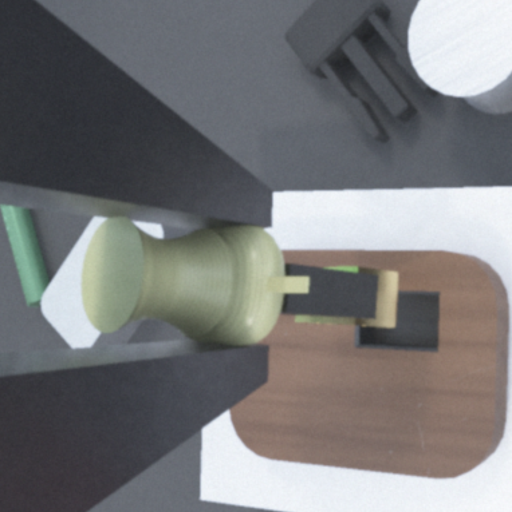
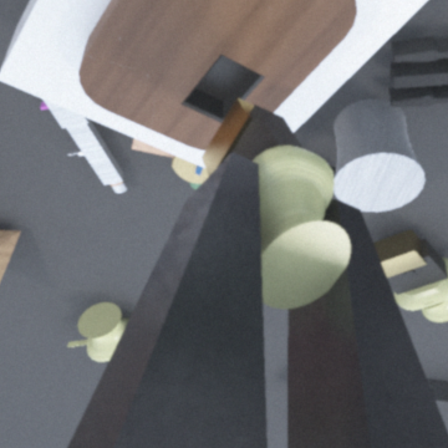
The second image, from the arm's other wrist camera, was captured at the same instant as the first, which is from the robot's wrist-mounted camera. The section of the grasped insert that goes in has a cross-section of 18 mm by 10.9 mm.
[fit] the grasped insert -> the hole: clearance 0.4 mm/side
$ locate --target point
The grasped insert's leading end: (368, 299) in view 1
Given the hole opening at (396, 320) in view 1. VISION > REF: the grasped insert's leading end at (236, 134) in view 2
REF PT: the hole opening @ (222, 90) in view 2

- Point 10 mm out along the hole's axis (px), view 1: (376, 321)
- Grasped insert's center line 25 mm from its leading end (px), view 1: (262, 288)
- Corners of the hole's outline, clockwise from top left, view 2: (222, 57), (261, 77), (222, 121), (184, 103)
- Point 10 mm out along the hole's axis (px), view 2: (220, 118)
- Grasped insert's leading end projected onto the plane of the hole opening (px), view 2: (237, 97)
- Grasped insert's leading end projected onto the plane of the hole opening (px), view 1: (395, 299)
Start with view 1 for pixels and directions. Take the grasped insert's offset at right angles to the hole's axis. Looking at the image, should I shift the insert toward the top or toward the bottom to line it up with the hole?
Shift it toward the bottom of the image.
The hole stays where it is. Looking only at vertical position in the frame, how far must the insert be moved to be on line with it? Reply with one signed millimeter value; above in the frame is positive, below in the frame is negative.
-4.6 mm
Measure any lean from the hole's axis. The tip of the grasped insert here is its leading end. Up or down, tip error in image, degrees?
Down 5°
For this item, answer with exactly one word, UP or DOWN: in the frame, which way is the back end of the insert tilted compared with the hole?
UP
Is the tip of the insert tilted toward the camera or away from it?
toward
